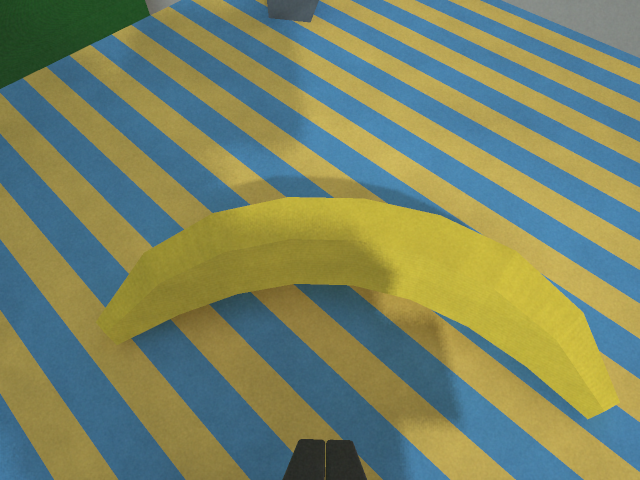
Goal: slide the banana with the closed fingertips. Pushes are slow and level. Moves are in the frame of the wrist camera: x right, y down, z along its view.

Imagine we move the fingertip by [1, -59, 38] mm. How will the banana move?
It slides, and turns clockwise by about 20° (seen from above).
